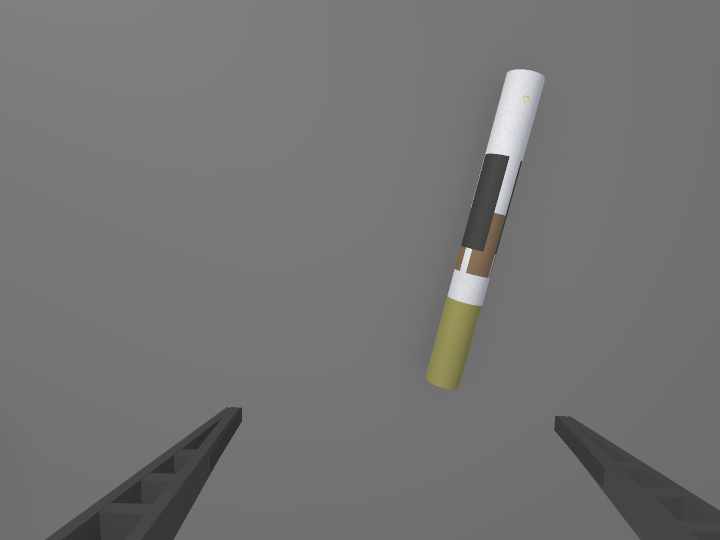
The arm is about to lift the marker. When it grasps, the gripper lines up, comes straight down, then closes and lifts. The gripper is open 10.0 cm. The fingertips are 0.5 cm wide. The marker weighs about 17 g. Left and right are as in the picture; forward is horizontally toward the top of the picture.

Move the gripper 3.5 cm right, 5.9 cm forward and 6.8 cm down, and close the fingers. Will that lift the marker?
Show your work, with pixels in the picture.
Open fingertips: [357, 224] and [579, 228]
Their height above the table: 0.6 cm
Way in: clear.
The fingers overlap it by 1.1 cm from their tips.
Width at the pads: 1.6 cm
Once gripped, the pads press on it about 10° from head-on.
Weight: about 17 g
Center of mass: [481, 237], 0.5 cm horizontally from the middle of where it's gripped
The pads can hold that.
Answer: Yes.
